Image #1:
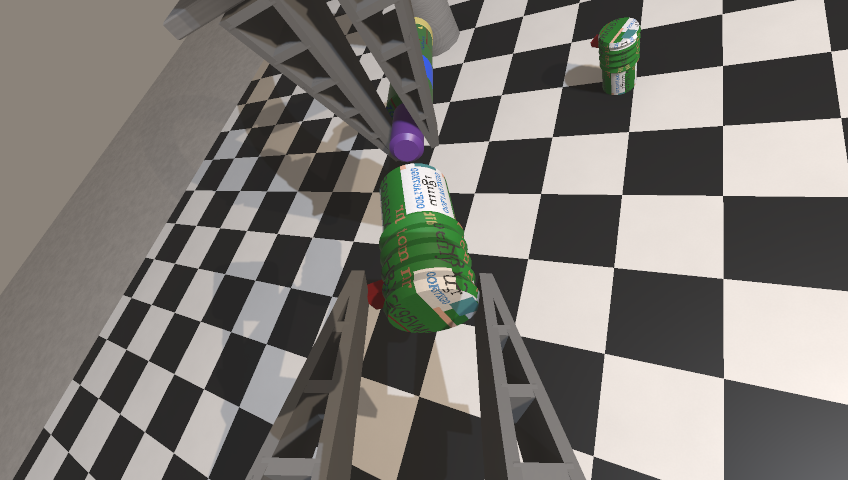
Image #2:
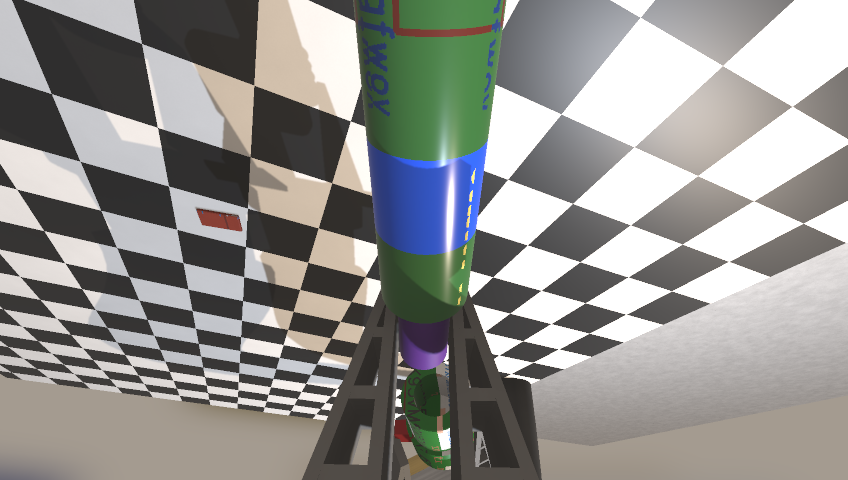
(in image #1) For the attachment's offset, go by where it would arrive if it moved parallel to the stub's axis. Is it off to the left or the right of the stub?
right
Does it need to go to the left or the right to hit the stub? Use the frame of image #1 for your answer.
left
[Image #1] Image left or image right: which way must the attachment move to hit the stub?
Image left
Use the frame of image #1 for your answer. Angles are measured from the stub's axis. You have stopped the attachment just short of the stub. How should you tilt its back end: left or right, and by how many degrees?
Left, 8°
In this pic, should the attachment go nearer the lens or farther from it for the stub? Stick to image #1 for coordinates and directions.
Farther
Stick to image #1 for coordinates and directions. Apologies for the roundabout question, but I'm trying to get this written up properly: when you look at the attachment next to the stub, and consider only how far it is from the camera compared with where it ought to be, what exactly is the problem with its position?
It's too close to the camera
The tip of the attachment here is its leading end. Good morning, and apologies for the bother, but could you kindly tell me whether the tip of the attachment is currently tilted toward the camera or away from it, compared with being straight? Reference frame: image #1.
Toward
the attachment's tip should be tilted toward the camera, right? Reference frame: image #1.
no
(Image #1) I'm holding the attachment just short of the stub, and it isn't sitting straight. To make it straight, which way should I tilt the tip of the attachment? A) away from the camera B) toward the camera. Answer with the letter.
A
